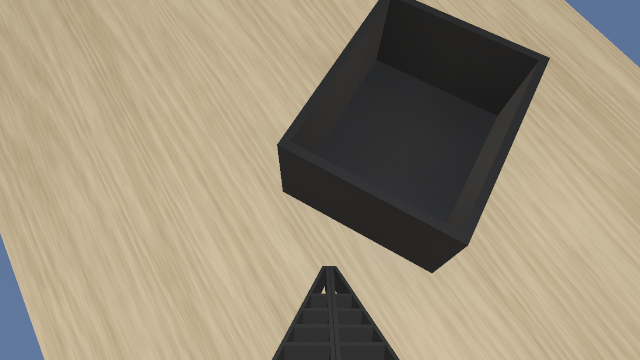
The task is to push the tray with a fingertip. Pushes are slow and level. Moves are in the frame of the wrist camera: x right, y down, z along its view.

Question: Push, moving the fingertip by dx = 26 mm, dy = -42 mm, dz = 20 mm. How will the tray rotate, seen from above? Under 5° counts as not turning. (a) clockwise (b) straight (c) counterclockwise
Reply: b

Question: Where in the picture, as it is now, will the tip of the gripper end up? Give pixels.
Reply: (382, 179)

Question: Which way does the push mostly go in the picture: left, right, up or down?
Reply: up

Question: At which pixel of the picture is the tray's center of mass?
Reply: (406, 134)
